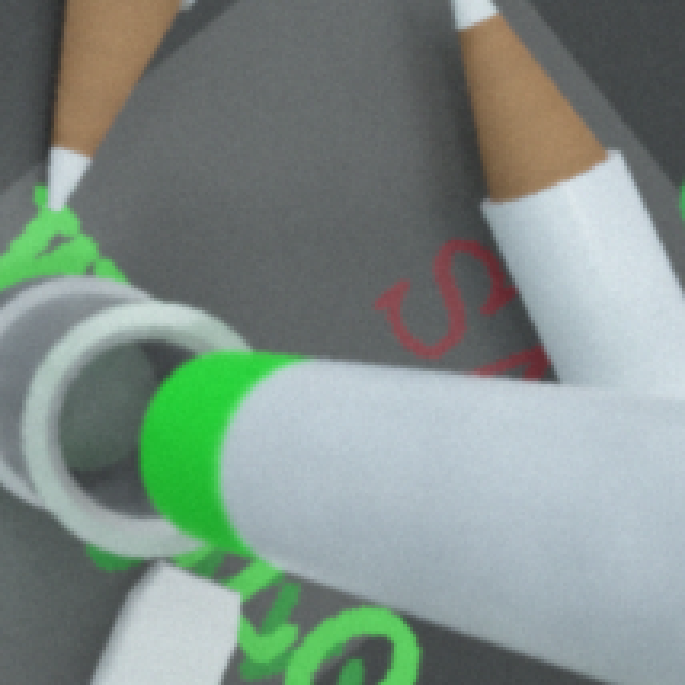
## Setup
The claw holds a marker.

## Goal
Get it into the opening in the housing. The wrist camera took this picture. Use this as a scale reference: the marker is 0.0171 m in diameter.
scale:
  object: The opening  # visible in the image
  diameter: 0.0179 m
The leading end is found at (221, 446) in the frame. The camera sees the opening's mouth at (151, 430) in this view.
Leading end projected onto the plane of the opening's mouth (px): (184, 428)
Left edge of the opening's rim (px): (59, 430)
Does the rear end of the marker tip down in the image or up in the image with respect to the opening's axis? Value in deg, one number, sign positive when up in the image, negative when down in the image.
+0.2
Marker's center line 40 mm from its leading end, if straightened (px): (399, 528)
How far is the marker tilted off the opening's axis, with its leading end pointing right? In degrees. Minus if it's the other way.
-15.5
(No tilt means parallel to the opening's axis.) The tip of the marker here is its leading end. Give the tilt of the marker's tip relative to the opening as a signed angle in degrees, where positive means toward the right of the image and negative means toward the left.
-15.5°
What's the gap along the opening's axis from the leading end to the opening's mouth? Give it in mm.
Can't tell exactly from nearly end-on: about 0 to 16 mm. A side view would settle it.
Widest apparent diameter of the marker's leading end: 170 px
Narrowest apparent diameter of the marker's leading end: 150 px
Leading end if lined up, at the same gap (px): (185, 448)
